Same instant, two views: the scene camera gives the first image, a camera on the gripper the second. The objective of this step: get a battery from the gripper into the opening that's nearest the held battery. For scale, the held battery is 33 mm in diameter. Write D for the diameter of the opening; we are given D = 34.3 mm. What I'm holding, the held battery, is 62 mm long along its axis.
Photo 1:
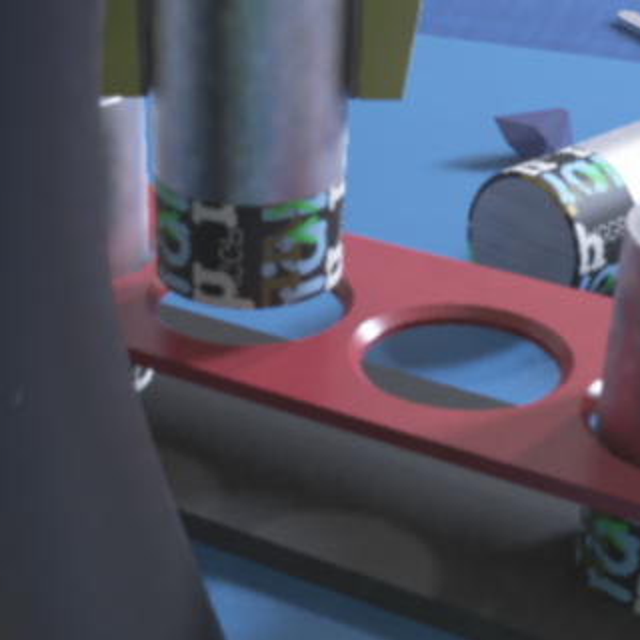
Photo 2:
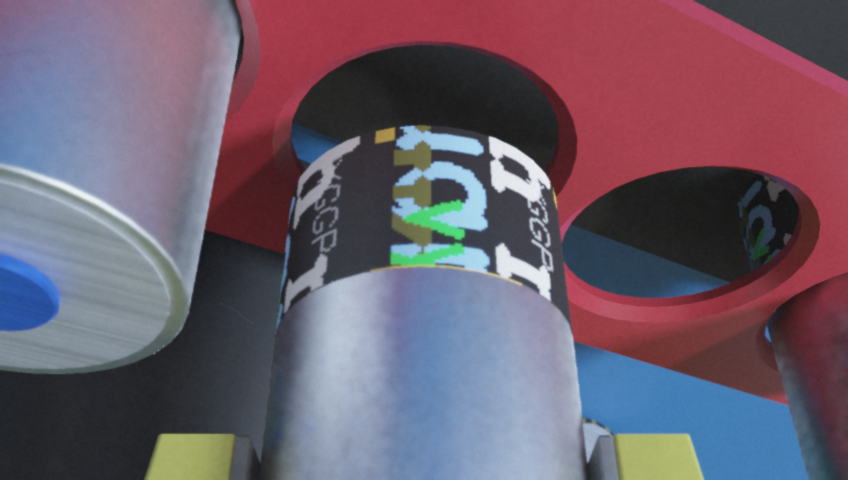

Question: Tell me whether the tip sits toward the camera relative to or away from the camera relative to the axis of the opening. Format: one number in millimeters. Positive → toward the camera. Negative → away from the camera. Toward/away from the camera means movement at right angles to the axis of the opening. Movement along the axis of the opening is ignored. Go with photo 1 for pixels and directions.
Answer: 3
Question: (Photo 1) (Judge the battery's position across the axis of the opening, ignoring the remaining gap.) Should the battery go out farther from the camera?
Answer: Yes
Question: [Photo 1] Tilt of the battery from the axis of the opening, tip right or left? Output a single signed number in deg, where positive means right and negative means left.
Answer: 0.0
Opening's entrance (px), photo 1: [249, 295]
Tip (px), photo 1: [248, 269]
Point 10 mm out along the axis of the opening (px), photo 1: [249, 244]
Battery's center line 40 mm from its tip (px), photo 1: [250, 45]
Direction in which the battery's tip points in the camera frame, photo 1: [0.02, 0.81, 0.59]
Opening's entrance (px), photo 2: [424, 158]
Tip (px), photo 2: [423, 216]
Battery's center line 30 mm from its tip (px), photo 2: [423, 441]
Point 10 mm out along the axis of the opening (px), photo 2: [424, 221]
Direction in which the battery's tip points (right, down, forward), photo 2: [0.00, -0.80, 0.60]
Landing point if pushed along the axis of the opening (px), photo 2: [423, 175]
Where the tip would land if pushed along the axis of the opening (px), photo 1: [247, 303]
